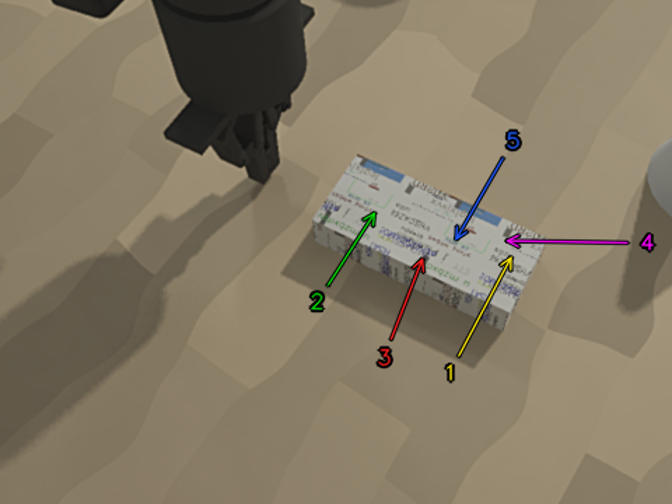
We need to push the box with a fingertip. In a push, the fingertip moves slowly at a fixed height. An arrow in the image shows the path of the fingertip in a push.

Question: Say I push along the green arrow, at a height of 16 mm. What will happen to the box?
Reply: It slides, and turns clockwise by about 25° (seen from above).
